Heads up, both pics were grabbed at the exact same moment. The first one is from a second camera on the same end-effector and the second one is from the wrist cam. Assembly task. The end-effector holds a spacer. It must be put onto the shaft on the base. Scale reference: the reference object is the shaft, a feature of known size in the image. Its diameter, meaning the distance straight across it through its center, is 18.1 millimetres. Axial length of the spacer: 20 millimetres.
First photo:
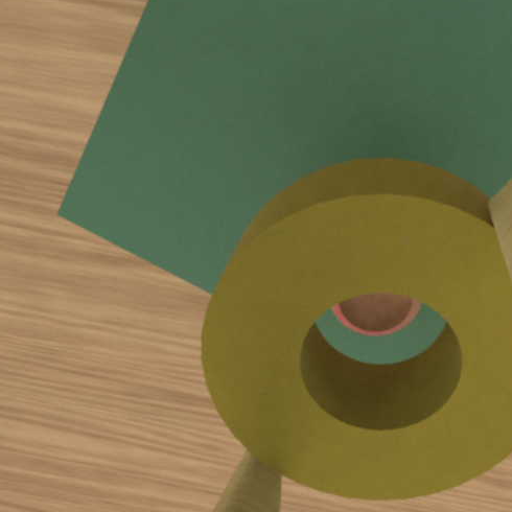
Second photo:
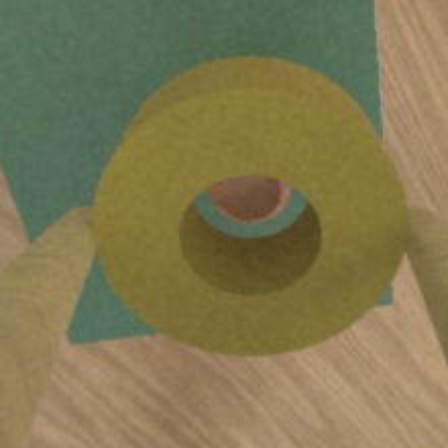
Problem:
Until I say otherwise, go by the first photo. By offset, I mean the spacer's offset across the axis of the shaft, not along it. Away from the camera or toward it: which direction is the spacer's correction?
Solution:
Toward the camera.
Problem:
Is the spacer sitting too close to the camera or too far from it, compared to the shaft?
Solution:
Too far
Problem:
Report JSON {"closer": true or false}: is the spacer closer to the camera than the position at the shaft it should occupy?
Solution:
{"closer": false}
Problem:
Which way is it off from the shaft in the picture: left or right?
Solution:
Right
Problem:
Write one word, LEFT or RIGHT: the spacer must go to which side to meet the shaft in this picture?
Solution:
LEFT
